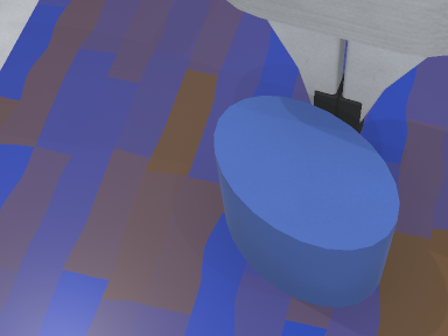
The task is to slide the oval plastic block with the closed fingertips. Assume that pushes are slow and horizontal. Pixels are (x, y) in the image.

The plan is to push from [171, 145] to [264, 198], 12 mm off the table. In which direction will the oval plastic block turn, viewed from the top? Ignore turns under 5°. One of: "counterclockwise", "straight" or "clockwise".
straight
